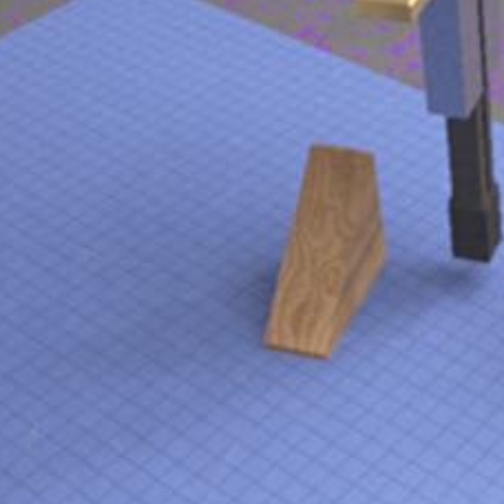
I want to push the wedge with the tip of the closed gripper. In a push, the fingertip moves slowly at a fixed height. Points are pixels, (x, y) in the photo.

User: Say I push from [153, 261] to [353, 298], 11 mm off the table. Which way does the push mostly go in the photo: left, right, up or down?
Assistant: right

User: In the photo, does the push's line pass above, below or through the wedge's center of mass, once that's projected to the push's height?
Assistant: Below it

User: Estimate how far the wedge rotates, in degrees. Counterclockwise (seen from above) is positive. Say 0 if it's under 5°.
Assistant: 57
